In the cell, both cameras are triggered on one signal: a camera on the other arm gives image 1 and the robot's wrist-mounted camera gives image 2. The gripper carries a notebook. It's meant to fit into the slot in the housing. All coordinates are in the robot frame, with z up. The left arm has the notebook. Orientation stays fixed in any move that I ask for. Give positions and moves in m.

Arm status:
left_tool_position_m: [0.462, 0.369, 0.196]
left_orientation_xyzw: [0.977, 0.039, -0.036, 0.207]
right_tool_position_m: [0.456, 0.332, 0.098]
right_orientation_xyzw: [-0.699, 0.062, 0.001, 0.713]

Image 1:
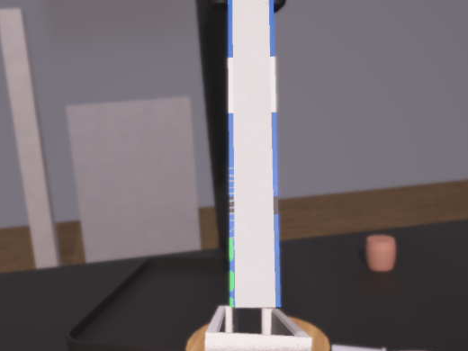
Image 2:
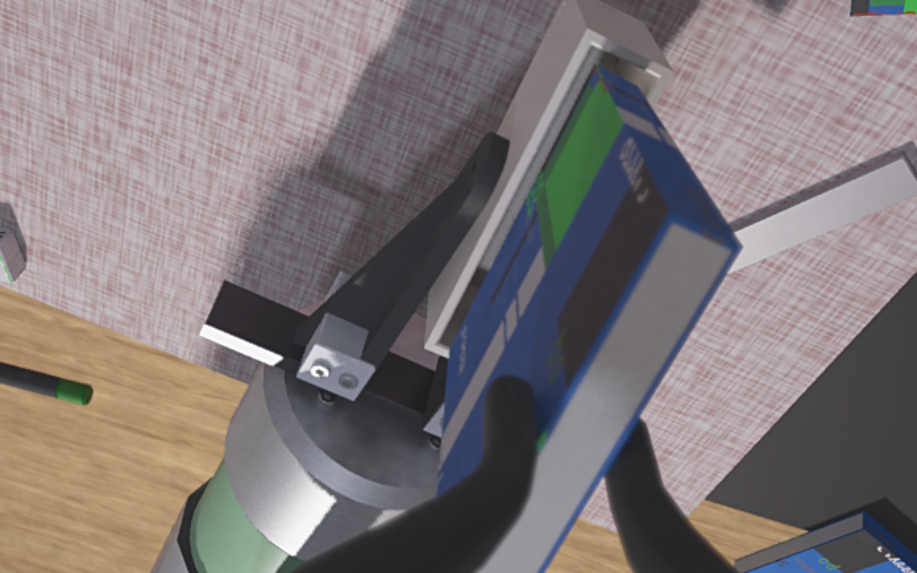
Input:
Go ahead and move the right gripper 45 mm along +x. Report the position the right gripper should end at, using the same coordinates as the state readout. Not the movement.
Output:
[0.501, 0.332, 0.098]
